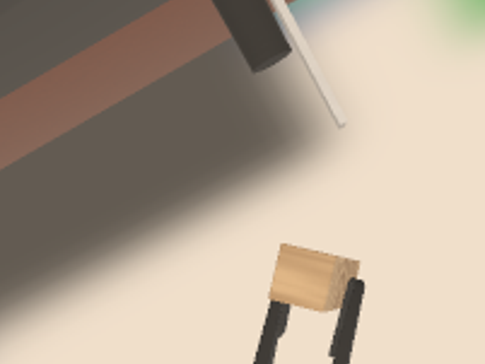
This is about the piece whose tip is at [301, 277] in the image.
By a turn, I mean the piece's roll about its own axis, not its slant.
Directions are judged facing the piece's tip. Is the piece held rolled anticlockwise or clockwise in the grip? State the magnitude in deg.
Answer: 7 degrees anticlockwise
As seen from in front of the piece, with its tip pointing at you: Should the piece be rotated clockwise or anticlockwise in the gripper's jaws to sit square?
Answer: clockwise
